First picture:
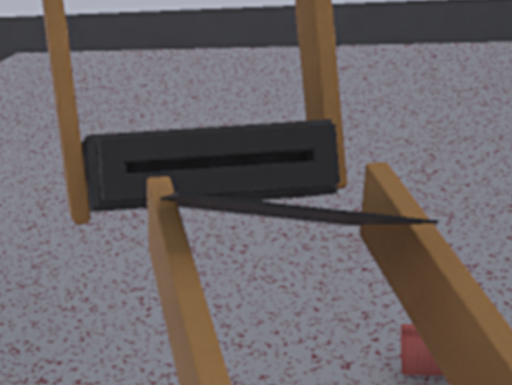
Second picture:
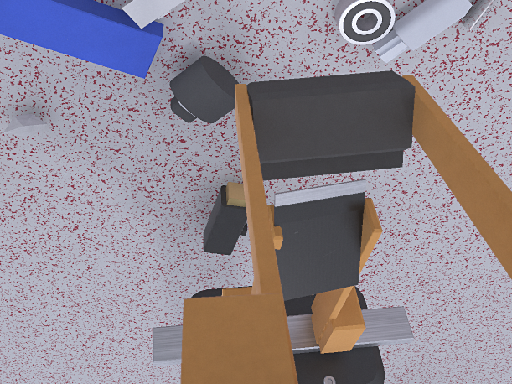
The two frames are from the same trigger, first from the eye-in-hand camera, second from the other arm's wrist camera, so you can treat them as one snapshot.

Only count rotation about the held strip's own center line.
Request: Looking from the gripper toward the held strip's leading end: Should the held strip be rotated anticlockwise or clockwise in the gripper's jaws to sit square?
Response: Anticlockwise
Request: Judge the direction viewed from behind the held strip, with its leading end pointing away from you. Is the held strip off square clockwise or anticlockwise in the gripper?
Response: Clockwise
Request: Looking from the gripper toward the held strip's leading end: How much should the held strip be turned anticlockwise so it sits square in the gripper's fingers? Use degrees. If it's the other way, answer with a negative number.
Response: 10
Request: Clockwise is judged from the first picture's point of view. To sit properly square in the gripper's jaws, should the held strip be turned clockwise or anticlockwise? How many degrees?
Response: 10 degrees anticlockwise
